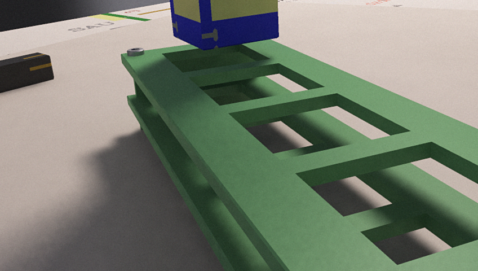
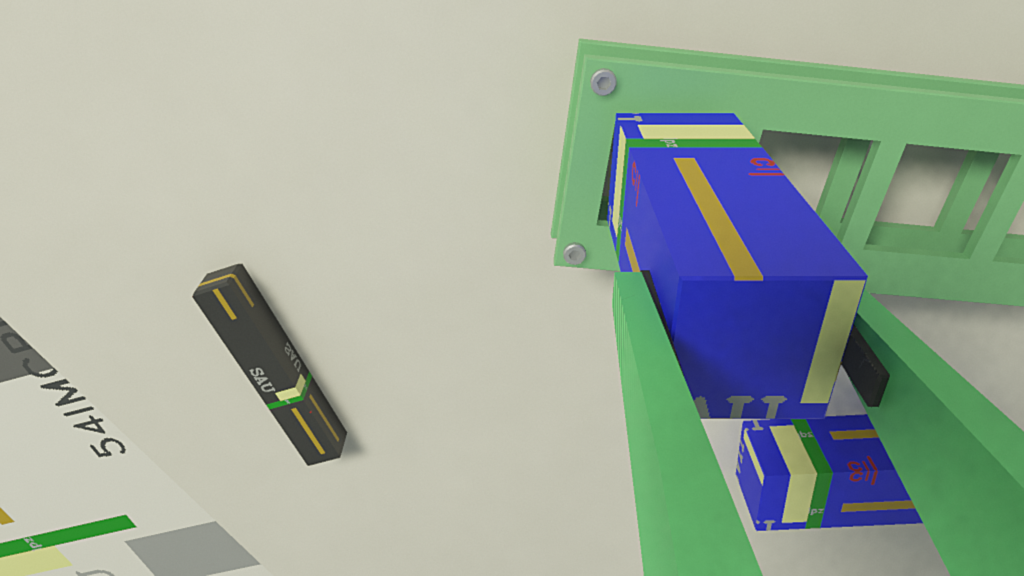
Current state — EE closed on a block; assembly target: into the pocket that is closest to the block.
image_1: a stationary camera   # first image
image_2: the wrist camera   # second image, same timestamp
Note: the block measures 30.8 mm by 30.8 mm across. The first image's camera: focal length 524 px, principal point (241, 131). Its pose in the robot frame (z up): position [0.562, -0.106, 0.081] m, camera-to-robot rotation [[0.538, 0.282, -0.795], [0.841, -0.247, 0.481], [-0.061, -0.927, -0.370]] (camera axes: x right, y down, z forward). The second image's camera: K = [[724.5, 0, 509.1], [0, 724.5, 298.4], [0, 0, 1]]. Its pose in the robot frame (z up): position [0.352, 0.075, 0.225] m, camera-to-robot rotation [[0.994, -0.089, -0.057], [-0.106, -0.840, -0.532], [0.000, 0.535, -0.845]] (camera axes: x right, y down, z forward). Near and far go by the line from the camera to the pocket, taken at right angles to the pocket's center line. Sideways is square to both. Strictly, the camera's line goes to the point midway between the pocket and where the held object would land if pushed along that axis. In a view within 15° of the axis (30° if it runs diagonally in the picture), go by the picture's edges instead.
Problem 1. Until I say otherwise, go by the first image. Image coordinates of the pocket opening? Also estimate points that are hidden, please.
(213, 56)
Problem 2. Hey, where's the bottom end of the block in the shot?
(224, 37)
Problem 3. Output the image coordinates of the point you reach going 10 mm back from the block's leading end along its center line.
(222, 11)
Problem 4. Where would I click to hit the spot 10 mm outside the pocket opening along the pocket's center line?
(211, 30)
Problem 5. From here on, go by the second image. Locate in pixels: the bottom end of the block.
(667, 168)
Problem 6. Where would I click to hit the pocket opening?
(664, 178)
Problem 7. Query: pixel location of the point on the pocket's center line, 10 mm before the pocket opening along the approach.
(670, 192)
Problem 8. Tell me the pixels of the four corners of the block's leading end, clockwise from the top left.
(617, 114), (731, 114), (714, 217), (609, 217)
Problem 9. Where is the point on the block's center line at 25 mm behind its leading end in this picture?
(686, 207)
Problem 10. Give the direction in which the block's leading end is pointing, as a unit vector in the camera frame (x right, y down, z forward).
[0.00, -0.53, 0.85]
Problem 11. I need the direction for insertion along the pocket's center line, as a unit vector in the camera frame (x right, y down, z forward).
[0.00, -0.53, 0.85]
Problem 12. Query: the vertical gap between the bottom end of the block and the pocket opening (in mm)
6.2
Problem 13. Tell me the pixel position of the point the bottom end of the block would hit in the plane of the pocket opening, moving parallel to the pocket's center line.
(663, 159)
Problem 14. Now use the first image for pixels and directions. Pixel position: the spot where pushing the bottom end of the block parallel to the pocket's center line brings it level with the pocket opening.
(225, 53)
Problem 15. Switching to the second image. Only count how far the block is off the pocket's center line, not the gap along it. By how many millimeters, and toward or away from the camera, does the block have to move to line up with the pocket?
5.2 mm away from the camera.
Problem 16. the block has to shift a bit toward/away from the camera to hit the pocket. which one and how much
away, 5.2 mm
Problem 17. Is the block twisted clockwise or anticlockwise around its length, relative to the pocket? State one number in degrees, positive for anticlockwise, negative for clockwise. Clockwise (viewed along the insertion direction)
6
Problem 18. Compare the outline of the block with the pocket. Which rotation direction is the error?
Counterclockwise
